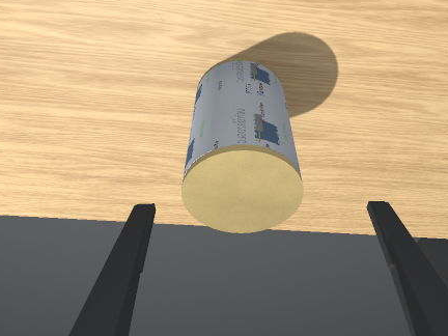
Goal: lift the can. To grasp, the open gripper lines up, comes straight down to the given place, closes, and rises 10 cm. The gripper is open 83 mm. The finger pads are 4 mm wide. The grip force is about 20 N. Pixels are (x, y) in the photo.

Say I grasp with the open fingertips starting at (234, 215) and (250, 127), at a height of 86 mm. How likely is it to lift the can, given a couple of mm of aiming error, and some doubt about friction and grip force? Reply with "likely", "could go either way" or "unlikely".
could go either way
